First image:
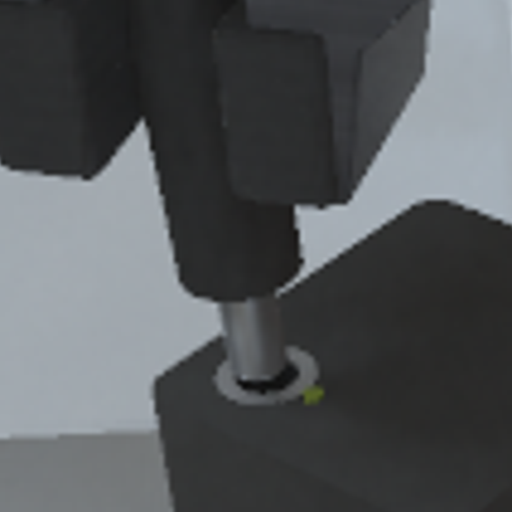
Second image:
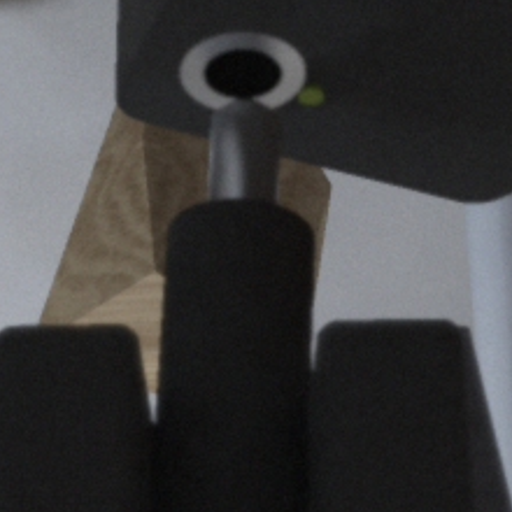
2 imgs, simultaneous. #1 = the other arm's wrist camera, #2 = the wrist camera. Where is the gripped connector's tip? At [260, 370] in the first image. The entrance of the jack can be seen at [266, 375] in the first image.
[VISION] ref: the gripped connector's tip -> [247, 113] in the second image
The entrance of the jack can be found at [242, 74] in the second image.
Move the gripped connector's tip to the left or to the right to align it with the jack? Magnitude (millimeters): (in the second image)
left, 0.3 mm

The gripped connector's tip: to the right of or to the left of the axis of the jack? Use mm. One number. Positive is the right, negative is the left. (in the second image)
0.3

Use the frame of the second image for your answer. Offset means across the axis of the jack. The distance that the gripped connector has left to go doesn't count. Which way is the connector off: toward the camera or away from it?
Away from the camera, 2.1 mm.

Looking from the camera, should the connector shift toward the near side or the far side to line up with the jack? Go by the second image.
Near side

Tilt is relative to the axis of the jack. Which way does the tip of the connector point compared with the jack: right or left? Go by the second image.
Right

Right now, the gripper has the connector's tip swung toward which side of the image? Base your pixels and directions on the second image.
Right

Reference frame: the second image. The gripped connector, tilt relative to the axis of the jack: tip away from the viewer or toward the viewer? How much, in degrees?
0°

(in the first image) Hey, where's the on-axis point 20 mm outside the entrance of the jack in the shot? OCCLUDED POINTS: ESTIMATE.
[241, 187]

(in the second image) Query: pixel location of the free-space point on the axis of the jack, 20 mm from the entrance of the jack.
[244, 307]

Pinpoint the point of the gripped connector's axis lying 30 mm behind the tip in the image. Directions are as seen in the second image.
[229, 473]

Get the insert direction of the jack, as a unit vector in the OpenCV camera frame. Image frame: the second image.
[0.00, -0.96, 0.29]

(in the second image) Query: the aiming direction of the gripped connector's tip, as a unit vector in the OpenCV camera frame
[0.04, -0.96, 0.28]

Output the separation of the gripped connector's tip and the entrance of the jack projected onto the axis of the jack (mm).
2.1 mm

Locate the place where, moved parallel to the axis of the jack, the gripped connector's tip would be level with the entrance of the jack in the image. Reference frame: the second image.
[246, 91]

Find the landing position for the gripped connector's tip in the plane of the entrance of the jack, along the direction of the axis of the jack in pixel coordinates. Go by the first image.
[262, 388]
